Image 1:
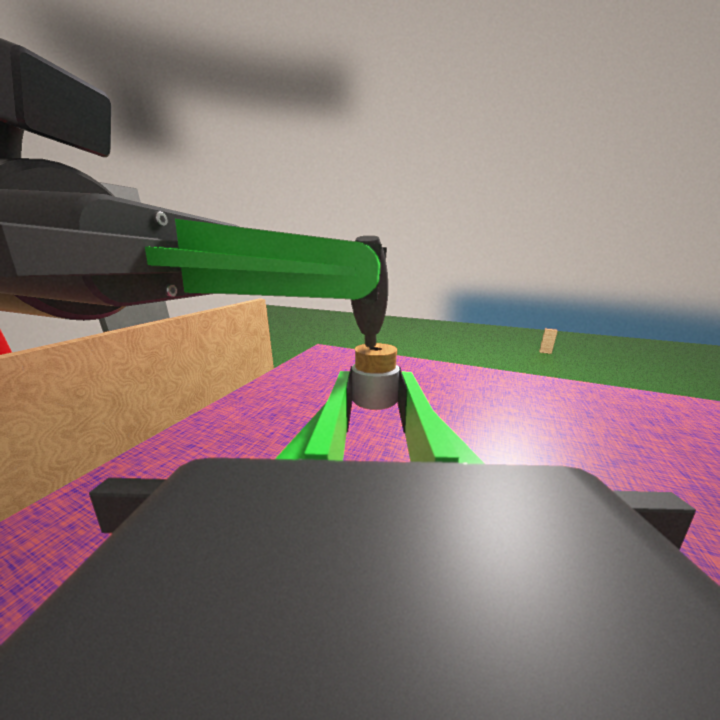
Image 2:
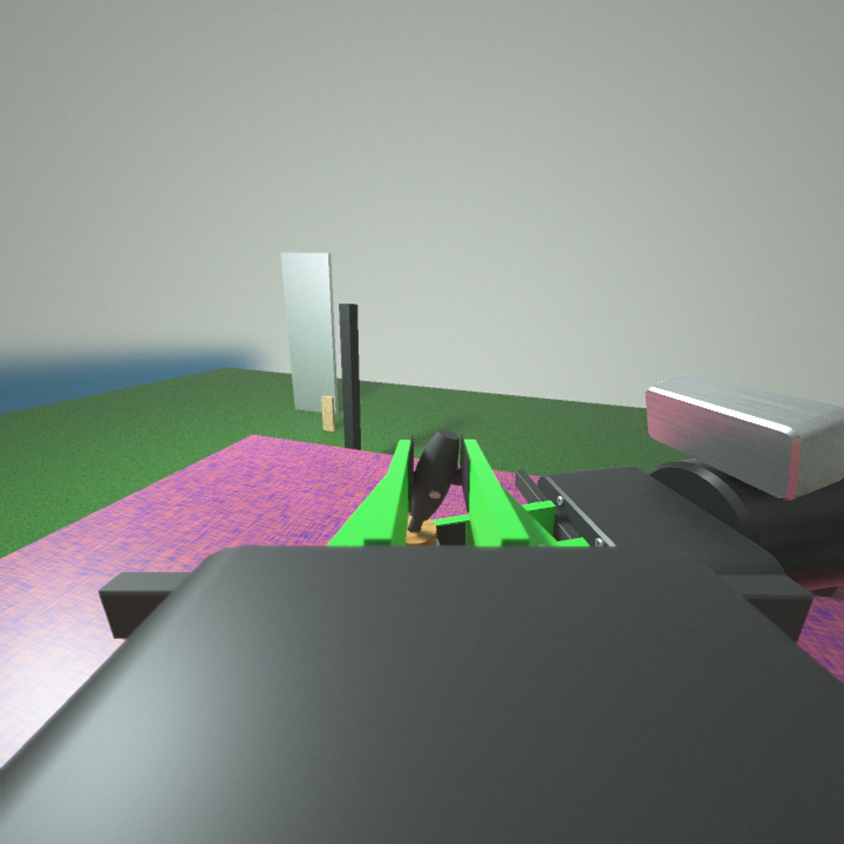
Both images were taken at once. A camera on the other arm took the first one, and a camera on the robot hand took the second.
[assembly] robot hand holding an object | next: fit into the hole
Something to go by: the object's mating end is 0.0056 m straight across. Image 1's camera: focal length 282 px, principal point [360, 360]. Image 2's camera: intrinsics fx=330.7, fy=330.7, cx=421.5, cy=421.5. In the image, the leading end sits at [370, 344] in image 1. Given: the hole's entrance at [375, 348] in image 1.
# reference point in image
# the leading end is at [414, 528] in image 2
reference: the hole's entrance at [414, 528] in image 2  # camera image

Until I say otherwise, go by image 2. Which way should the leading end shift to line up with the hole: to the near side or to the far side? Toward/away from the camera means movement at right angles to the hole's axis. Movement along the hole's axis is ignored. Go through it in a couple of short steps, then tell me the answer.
Image 2: leading end at [414, 528], hole at [414, 528]
Image 1: leading end at [370, 344], hole at [375, 348]
Let g be the gap along the axis, d the offset away from image 2's camera, and s the offset to the right in image 2
s ≈ -0.1 mm
In image 2 it looks 0.0 mm out along the axis: 0.79 g + 0.61 d = 0.0
In image 1 it looks -2.5 mm across the axis (right is positive): 1.0 d - 0.06 s = -2.5
Solving: g = 1.9 mm, d = -2.5 mm
So: Far side

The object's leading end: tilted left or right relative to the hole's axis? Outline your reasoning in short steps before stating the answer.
Leading end at [414, 528]
30 mm back along its center line: [434, 471]
If it were straight, that would be at [412, 469]
The difference has a component of 22.2 px right
At about 2.38 px/mm, that's 22.2 / 2.38 = 9.3 mm
Its back end leans asin(9.3 / 30) = 18° that way, so its leading end points left
So: Left
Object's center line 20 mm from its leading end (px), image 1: [369, 306]
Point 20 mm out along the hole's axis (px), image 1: [376, 306]
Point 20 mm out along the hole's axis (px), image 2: [413, 490]
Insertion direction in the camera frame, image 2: [0.01, 0.94, 0.34]
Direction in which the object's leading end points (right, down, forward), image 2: [-0.30, 0.90, 0.33]
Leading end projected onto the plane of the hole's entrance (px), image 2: [414, 532]
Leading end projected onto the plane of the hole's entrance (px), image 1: [370, 348]

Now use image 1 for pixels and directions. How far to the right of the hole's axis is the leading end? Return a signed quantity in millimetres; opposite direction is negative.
-2.5

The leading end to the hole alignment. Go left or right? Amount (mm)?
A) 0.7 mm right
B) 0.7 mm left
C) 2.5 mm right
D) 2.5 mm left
C
